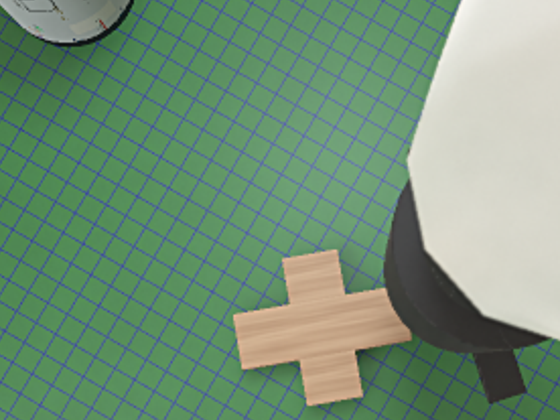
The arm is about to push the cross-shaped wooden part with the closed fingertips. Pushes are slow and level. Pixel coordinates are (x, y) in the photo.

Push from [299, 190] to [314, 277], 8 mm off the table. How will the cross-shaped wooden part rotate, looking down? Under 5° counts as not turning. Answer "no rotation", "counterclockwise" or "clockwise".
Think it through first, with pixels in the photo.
In the photo, it goes mostly down.
The center of mass is at [323, 328].
The push's line passes through the center of mass.
Pushing down, through the center of mass, slides it with almost no turn.
Answer: no rotation
